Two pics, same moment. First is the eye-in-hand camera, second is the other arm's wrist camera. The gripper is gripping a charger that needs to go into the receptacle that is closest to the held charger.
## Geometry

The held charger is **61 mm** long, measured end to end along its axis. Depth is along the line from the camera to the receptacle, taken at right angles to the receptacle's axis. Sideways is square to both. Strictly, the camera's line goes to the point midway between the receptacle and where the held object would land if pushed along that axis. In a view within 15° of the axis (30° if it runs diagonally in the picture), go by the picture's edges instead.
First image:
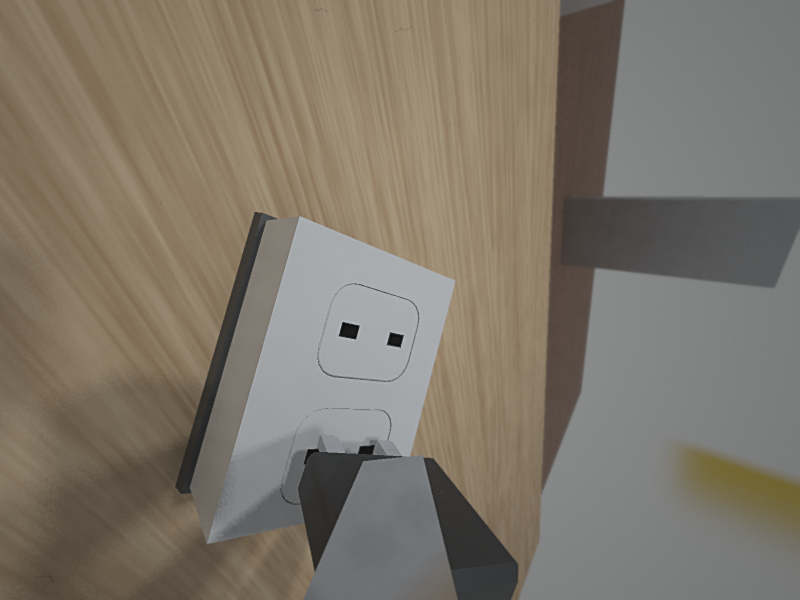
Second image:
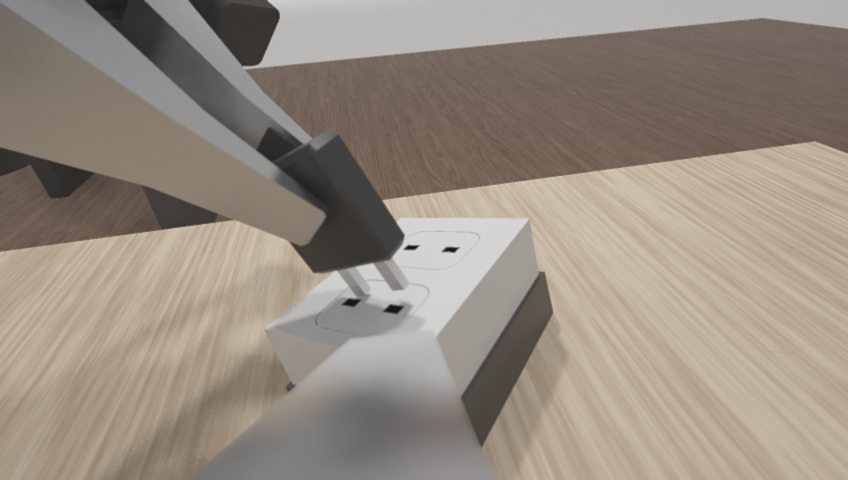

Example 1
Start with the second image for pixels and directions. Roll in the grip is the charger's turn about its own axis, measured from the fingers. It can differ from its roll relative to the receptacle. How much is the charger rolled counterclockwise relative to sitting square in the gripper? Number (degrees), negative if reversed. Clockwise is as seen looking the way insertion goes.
-28

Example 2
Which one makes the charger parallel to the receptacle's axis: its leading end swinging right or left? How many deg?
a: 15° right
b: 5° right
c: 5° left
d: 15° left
d

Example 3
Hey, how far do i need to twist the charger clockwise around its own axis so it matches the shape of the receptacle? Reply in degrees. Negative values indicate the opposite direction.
+1

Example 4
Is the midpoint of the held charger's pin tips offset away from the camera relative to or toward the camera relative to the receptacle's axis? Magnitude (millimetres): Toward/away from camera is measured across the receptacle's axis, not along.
Away, 2.0 mm

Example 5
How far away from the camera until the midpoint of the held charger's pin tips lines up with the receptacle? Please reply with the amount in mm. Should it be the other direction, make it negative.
-2.0

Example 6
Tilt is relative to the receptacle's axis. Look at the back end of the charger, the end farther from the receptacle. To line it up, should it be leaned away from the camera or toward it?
Toward it

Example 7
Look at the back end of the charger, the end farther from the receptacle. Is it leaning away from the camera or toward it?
Away

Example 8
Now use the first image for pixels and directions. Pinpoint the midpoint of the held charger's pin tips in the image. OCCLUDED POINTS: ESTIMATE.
(356, 442)

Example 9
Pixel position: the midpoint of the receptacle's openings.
(342, 453)

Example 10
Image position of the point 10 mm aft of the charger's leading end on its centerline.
(364, 459)

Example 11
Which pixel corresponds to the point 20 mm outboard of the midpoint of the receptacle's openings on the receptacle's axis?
(372, 483)

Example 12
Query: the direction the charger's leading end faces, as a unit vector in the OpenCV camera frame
[-0.41, -0.20, 0.89]

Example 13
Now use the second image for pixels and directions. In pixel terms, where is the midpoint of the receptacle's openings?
(371, 305)

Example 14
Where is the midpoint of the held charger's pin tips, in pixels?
(382, 290)

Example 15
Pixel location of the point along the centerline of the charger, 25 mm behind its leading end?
(345, 240)

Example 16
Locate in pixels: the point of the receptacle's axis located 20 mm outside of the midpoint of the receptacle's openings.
(354, 261)

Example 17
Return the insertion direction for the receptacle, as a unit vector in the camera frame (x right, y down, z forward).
[0.26, 0.86, 0.44]

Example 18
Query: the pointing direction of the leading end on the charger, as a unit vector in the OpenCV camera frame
[0.50, 0.77, 0.38]

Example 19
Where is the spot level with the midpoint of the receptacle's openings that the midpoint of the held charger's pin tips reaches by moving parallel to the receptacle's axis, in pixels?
(384, 297)

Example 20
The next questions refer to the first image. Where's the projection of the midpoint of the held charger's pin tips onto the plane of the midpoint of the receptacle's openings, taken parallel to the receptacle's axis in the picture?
(351, 438)
